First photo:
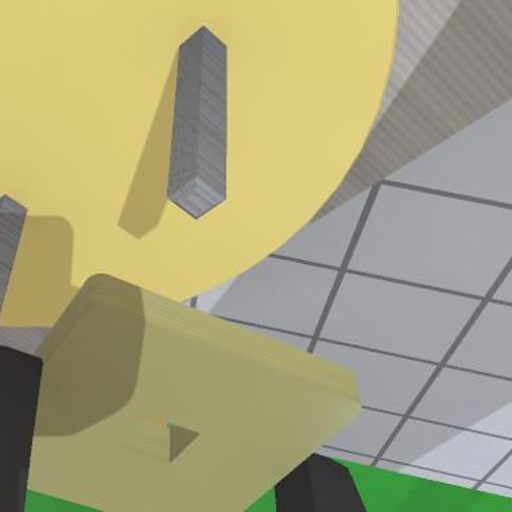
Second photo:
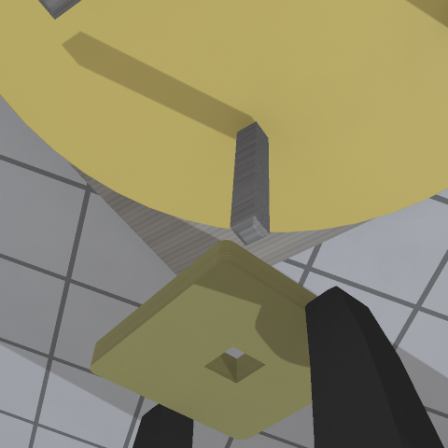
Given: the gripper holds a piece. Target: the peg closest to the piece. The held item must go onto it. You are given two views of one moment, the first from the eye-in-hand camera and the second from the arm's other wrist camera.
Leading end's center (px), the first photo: [158, 405]
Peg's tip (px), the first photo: [196, 204]
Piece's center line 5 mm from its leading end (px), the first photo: [158, 439]
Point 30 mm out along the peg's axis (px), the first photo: [189, 363]
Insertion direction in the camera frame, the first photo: [0.06, -0.67, 0.74]
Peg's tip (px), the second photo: [249, 234]
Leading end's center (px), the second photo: [235, 340]
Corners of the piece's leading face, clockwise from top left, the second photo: [91, 345], [225, 234], [380, 336], [242, 418]
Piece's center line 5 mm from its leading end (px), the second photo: [234, 364]
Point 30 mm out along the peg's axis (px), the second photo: [246, 336]
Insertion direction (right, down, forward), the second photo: [0.03, -0.59, 0.81]
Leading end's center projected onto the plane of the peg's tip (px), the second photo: [241, 220]
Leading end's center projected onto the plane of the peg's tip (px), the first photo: [172, 216]
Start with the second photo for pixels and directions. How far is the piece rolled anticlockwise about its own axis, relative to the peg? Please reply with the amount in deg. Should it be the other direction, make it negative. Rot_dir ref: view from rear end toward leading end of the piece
14
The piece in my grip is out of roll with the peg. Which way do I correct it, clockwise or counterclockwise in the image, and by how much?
Clockwise, by 14°.
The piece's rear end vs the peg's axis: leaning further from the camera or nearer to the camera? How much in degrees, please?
4° further
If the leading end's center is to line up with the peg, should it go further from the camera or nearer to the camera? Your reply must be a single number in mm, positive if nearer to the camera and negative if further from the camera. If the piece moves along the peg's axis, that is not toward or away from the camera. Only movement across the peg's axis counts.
-4.1
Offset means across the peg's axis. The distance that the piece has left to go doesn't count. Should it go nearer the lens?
No
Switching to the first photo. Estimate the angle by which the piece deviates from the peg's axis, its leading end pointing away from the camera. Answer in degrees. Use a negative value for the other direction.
2
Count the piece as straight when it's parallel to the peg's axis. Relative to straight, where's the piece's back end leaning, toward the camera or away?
It's leaning toward the camera.
